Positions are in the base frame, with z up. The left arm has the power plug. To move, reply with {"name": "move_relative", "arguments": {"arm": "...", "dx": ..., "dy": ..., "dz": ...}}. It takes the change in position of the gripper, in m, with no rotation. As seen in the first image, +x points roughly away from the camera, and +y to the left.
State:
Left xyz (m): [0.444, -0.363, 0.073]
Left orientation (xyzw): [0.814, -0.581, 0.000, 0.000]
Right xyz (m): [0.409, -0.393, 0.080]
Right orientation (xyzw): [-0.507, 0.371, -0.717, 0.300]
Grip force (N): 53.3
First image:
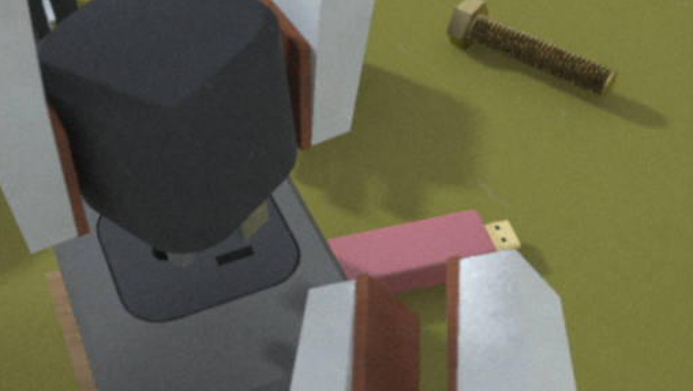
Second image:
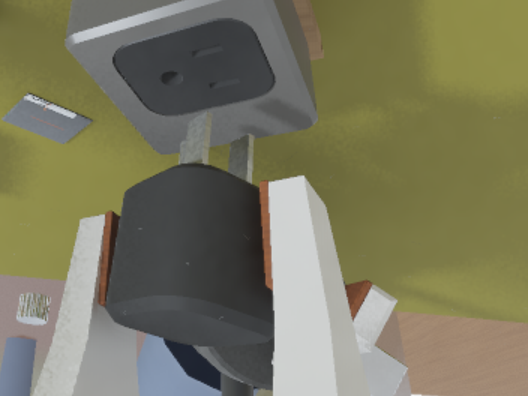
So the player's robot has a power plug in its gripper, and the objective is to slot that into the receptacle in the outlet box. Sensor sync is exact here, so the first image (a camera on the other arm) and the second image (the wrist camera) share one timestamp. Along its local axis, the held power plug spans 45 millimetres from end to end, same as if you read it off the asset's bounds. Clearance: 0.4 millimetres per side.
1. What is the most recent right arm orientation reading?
[-0.507, 0.371, -0.717, 0.300]
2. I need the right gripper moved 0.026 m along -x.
{"name": "move_relative", "arguments": {"arm": "right", "dx": -0.026, "dy": 0.000, "dz": 0.000}}
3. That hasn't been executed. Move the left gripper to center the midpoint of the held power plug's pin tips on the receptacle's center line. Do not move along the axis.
{"name": "move_relative", "arguments": {"arm": "left", "dx": 0.009, "dy": 0.002, "dz": 0.000}}
